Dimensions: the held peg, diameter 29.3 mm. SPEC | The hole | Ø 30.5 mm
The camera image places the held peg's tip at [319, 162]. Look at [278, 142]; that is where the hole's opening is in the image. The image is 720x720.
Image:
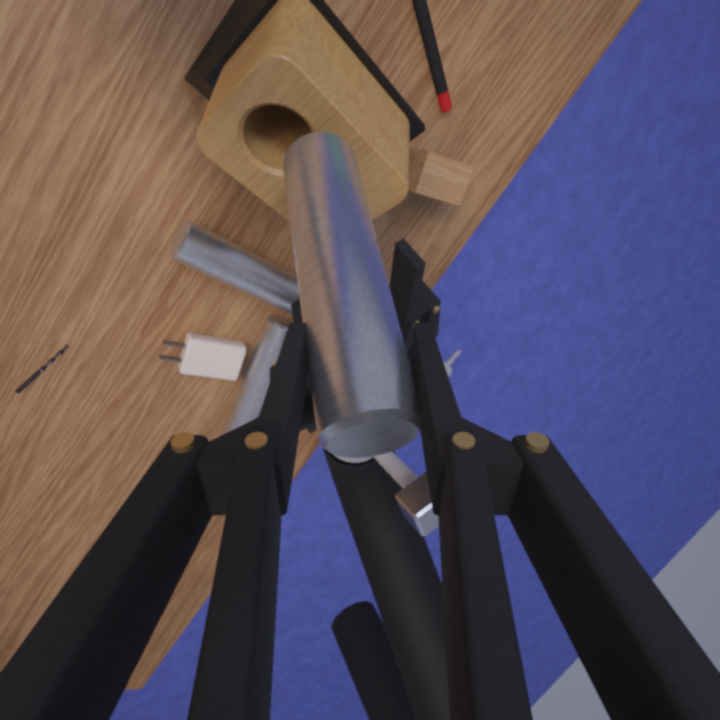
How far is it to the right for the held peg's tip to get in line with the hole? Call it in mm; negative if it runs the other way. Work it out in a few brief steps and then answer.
Tip at [319, 162], hole at [278, 142]
Gap along the axis ≈ 17.5 mm
Pushed straight in, it lands at [323, 136]
Its miss has a component of 43.8 px to the right
Scale that way ≈ 2.43 px/mm
Offset = 43.8 / 2.43 = 18.0 mm
Answer: -18.0

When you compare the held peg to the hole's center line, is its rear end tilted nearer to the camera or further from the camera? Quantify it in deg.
nearer, 4°

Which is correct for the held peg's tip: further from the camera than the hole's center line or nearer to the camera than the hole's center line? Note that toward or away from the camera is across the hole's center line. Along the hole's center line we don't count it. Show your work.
Tip at [319, 162], hole at [278, 142]
Gap along the axis ≈ 17.5 mm
Pushed straight in, it lands at [323, 136]
Its miss has a component of 19.4 px nearer to the camera
Scale that way ≈ 2.09 px/mm
Offset = 19.4 / 2.09 = 9.3 mm
Answer: nearer

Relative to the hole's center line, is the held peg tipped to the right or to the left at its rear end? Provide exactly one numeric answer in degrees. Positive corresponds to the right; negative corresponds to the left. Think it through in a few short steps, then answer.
Tip at [319, 162]
50 mm back along its center line: [336, 253]
If it were straight, that would be at [303, 255]
The difference has a component of 31.9 px to the right
At about 2.91 px/mm, that's 31.9 / 2.91 = 11.0 mm
Its rear end leans asin(11.0 / 50) = 13° that way, so its tip points to the left
Answer: 13
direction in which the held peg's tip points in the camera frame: [-0.17, -0.84, 0.52]
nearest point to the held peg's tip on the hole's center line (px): [271, 168]
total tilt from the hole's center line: 13°
